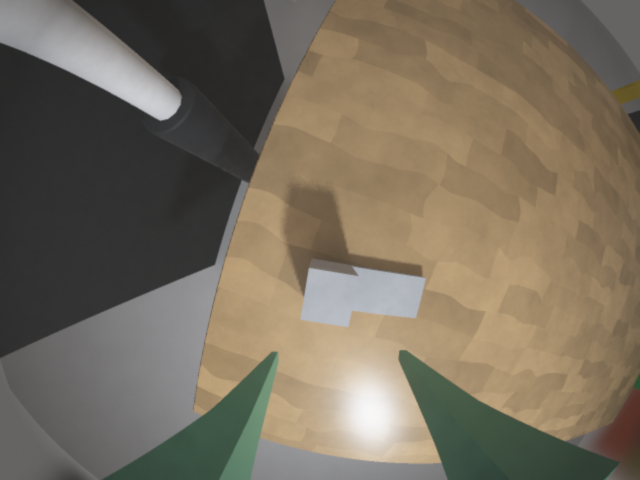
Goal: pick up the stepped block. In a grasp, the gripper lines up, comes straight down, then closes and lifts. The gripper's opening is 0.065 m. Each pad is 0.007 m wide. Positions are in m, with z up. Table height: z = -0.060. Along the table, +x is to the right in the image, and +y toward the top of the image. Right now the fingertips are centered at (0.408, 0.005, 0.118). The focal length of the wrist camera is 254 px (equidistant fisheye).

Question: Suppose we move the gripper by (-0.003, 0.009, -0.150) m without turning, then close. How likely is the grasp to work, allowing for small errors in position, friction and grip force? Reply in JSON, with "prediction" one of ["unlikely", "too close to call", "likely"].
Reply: {"prediction": "likely"}

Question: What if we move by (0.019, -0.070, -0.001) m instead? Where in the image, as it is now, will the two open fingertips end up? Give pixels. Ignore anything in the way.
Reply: (315, 440) and (411, 433)

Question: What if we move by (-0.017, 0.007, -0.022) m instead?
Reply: (255, 327) and (362, 329)

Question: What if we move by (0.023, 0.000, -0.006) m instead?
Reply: (320, 352) and (432, 346)

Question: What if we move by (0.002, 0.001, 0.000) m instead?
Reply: (281, 355) and (401, 353)
